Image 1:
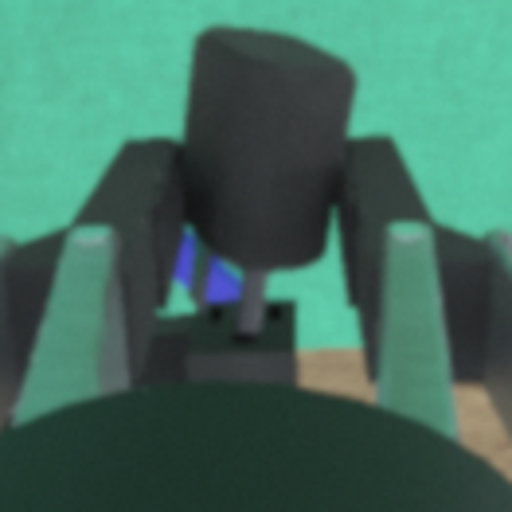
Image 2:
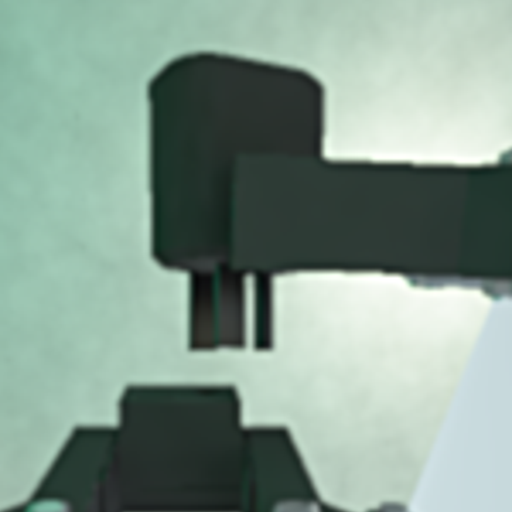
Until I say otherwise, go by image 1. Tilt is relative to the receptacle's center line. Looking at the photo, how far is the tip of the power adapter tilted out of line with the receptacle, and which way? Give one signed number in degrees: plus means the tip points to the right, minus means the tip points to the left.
-9°

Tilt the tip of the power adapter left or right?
Right

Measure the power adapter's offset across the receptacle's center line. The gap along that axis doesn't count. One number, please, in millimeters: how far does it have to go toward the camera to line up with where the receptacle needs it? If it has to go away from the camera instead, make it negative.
-12.1 mm

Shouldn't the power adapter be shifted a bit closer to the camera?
No

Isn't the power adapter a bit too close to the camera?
Yes

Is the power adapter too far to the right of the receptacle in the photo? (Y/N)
N

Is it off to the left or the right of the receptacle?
left

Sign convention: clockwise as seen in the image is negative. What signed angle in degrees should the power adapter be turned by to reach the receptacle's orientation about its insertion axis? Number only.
-25

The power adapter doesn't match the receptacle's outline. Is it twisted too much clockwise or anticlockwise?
anticlockwise
